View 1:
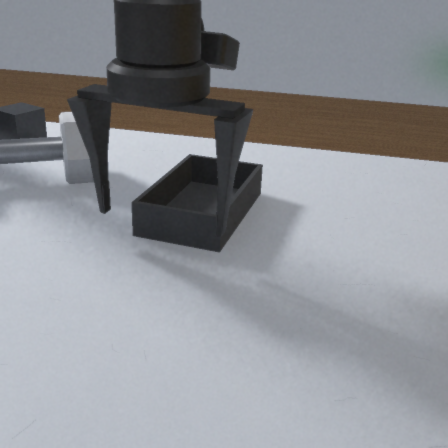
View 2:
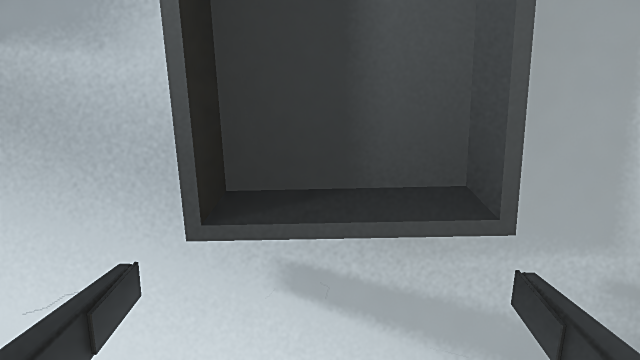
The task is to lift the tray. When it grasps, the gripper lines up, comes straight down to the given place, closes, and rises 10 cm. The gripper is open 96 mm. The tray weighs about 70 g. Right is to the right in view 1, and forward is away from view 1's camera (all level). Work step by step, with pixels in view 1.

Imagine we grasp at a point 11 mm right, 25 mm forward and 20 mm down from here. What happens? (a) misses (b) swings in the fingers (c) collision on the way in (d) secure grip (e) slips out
Open fingertips: (126, 221) and (230, 242)
Their height above the table: 5 mm
Way in: clear.
The fingers overlap it by 26 mm from their tips.
Width at the pads: 78 mm
Once gripped, the pads press on it head-on.
Weight: about 70 g
Center of mass: (202, 202), 54 mm horizontally from the middle of where it's gripped
The pads can hold that.
Answer: d
